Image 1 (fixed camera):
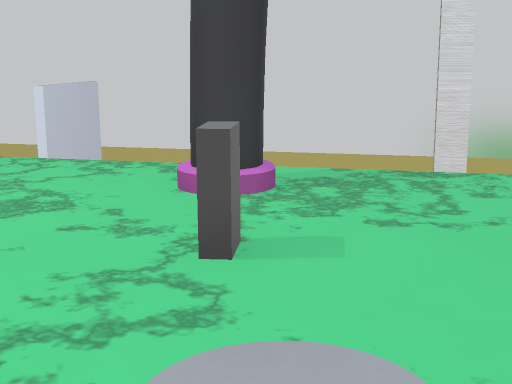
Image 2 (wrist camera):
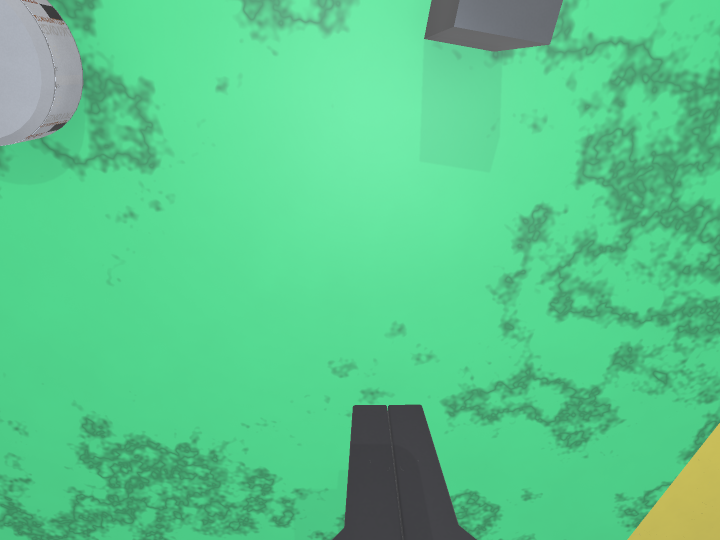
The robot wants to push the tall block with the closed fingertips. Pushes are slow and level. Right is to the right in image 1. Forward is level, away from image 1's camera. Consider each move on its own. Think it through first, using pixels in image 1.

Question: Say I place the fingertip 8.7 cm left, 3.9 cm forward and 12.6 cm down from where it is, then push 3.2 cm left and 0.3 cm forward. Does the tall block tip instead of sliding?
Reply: Center of mass: [219, 188]
Path: [267, 151] to [212, 151]
The push is 6.2 cm up, and the edge of the base is 1.1 cm past the center of mass.
Tipping takes table friction over about 0.2, and most tables have more.
Answer: Yes.

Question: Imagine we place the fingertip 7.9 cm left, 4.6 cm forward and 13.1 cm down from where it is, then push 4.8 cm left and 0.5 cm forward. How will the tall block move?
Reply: Center of mass: [219, 188]
Path: [279, 159] to [199, 158]
The push is 5.7 cm up, and the edge of the base is 1.0 cm past the center of mass.
Tipping takes table friction over about 0.2, and most tables have more.
Answer: It starts to tip over.
